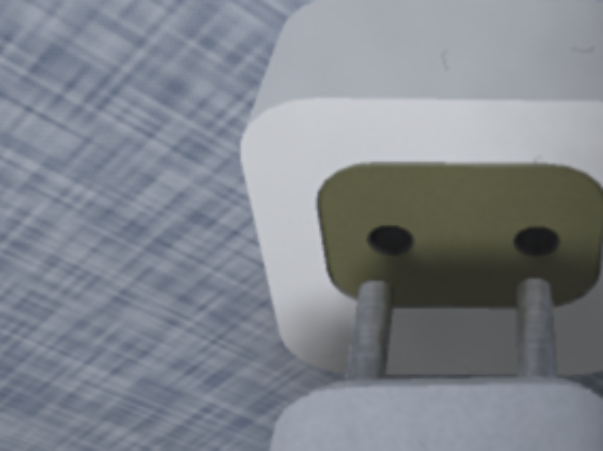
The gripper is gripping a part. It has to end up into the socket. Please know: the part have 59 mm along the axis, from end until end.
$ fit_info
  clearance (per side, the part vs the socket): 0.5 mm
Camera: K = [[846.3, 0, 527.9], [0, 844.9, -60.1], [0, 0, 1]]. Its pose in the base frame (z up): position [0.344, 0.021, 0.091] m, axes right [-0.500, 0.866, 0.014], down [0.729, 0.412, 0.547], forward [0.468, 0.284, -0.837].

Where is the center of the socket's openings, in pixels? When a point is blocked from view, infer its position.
(463, 240)

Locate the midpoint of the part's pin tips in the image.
(455, 287)

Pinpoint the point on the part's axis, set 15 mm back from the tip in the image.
(450, 408)

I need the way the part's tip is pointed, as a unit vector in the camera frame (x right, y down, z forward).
[-0.04, -0.51, 0.86]

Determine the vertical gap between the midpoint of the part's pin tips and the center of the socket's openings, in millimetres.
7.7 mm

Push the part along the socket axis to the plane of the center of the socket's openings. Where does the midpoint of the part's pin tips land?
(459, 234)

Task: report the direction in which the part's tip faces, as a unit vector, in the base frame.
[0.05, 0.00, -1.00]

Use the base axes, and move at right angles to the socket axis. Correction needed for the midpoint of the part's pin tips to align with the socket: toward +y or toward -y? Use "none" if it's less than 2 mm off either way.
none

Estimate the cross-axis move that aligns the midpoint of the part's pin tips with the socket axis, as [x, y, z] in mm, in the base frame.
[0.8, 1.1, 0.0]
